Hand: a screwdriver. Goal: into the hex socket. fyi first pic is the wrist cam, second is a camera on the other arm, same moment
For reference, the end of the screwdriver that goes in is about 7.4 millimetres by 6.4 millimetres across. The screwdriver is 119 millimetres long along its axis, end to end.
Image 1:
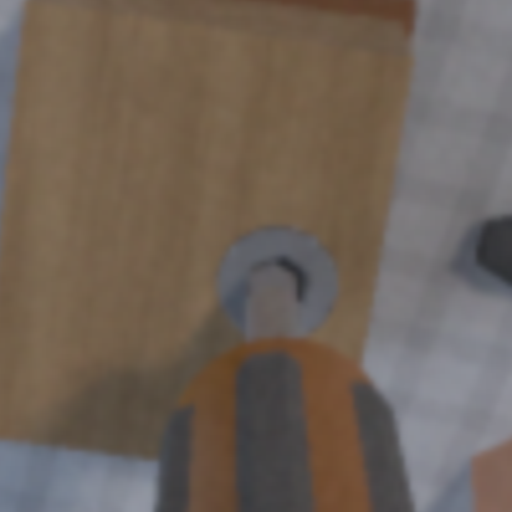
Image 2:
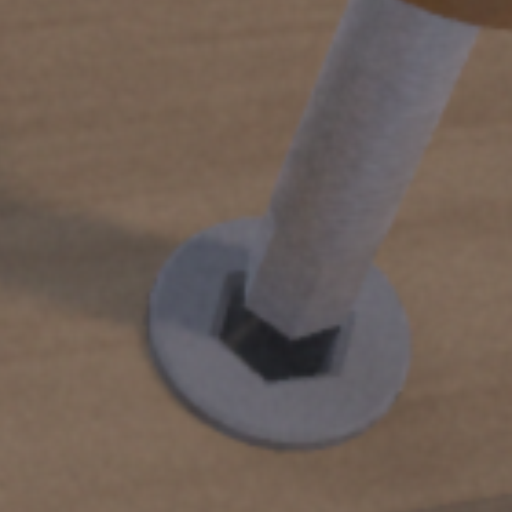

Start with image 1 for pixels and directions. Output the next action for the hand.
Swing the screwdriver's tail end 2° left and 2° toward the camera, pivoting on its tip. Twist it 9° clockwise, as seen from its tail end. Shift the screwdriver 1 mm right and 1 mm away from the camera. Then push it straight in.
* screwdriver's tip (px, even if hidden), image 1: (271, 286)
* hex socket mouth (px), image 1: (277, 286)
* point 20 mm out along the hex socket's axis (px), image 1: (276, 335)
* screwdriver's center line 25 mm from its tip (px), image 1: (276, 357)
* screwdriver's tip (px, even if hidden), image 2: (295, 292)
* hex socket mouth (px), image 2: (283, 324)
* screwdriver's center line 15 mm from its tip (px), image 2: (349, 166)
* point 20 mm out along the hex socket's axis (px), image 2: (362, 142)
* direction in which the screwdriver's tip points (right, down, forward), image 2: [-0.33, 0.52, 0.79]
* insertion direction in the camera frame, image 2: [-0.34, 0.56, 0.75]
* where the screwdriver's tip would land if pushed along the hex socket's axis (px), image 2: (287, 311)
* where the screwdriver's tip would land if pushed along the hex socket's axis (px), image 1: (272, 281)
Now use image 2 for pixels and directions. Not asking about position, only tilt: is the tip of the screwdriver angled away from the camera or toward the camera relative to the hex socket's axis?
away
